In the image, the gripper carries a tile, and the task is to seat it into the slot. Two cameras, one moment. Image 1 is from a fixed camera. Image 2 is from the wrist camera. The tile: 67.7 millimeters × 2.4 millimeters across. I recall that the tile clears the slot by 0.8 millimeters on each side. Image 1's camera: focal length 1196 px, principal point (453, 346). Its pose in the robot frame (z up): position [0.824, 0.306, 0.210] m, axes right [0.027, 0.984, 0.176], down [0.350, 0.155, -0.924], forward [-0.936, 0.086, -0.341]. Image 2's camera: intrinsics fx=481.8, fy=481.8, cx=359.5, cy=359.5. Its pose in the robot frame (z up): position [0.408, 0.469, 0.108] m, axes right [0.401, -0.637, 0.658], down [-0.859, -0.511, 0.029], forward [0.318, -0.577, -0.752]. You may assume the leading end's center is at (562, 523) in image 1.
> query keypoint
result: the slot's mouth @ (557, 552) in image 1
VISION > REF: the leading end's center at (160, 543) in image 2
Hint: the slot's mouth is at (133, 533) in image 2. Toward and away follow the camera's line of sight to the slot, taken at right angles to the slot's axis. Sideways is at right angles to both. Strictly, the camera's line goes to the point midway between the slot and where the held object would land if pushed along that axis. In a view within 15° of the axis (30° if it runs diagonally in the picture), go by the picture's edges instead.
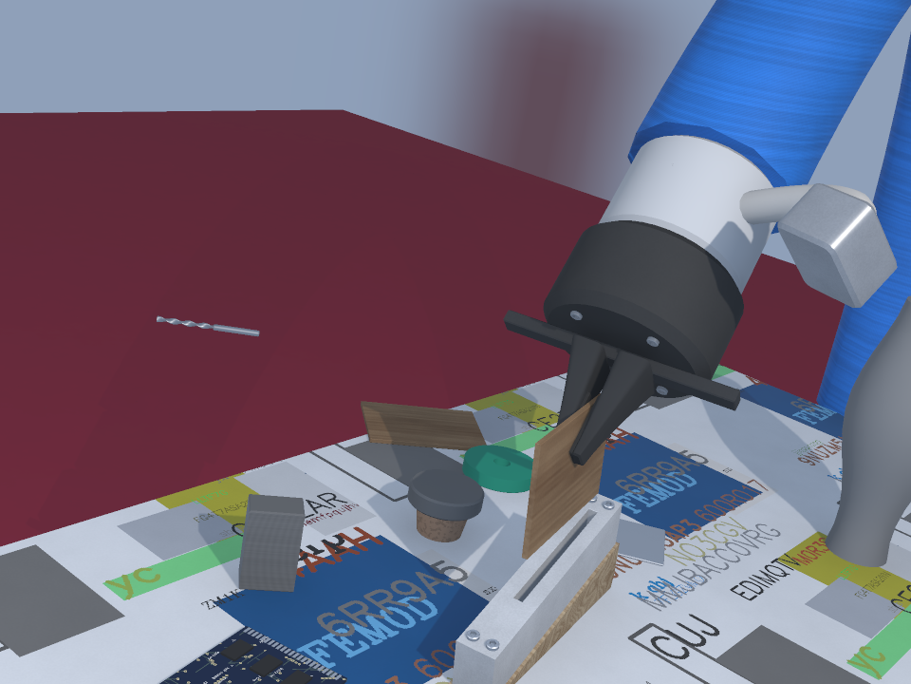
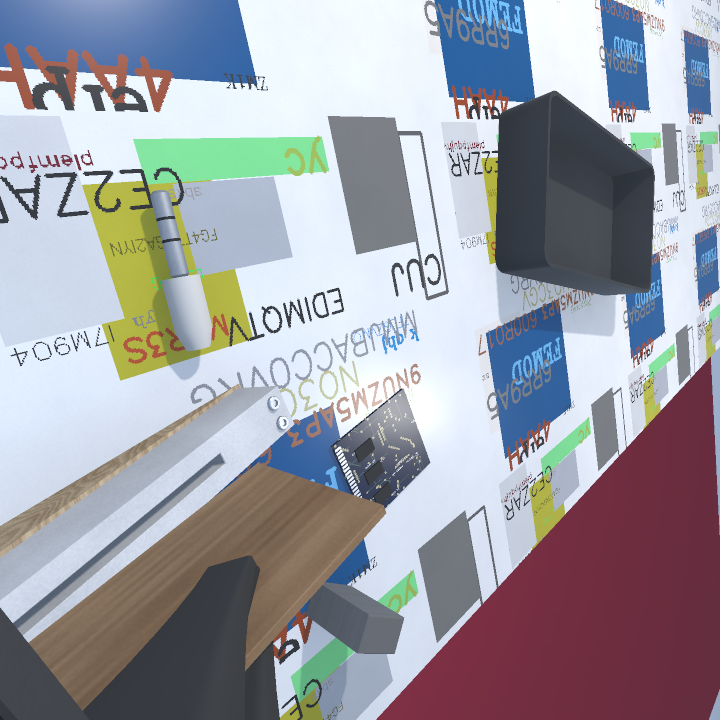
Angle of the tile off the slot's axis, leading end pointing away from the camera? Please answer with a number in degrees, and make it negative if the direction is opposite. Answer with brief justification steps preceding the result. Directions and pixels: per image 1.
If it were straight, the tile would be seen about 51° from end-on
It's seen about 60° from end-on
Its tail end leans 60 - 51 = 9° further from the camera, so its leading end points nearer to the camera
=> -9

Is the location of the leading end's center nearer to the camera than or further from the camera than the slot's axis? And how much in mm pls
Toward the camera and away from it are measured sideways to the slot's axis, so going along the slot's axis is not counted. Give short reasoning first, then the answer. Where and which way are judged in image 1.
Image 1: leading end at (562, 523), slot at (557, 552)
Image 2: leading end at (160, 543), slot at (133, 533)
Let g be the gap along the axis, d the offset away from image 1's camera, and s the offset to the right in image 1
s ≈ 0.2 mm
In image 1 it looks 11.9 mm out along the axis: 0.76 g + 0.64 d = 11.9
In image 2 it looks 0.5 mm across the axis (down is positive): 0.98 d - 0.19 s = 0.5
Solving: g = 15.2 mm, d = 0.5 mm
=> 0.5 mm further

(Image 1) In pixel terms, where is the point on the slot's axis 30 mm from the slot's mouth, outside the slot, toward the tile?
(565, 496)

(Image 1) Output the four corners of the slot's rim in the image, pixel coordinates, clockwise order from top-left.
(589, 508), (597, 512), (522, 601), (513, 597)

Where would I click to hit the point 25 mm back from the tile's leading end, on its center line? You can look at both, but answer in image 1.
(569, 470)

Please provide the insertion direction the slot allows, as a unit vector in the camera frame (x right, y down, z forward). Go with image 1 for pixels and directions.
[-0.06, 0.85, 0.52]

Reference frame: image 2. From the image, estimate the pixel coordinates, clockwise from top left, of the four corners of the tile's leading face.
(22, 646), (256, 463), (259, 470), (28, 654)

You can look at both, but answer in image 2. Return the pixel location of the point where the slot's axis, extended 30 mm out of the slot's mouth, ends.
(196, 551)

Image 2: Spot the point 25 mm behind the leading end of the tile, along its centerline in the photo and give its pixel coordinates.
(210, 577)

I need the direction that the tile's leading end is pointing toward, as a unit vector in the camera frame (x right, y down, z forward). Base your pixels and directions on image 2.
[-0.73, -0.05, 0.68]

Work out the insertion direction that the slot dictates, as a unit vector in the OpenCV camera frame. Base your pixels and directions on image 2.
[-0.79, 0.07, 0.61]

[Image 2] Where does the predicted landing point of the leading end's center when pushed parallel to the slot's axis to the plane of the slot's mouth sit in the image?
(131, 534)

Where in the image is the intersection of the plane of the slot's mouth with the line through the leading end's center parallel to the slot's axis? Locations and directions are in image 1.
(558, 551)

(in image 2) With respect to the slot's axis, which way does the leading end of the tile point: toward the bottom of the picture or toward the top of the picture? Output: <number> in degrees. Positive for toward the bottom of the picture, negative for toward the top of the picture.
-9

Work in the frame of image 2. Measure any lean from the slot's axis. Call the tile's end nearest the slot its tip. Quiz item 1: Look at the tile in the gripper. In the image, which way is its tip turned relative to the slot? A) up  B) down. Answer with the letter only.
A
